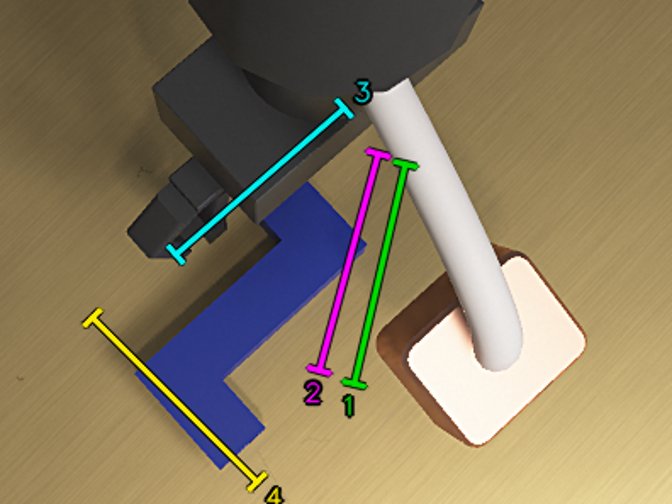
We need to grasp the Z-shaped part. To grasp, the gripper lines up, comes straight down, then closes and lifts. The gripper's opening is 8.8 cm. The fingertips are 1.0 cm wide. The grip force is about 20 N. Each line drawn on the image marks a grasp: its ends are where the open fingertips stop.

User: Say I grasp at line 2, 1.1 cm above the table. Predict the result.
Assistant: It slips out as the fingers close.
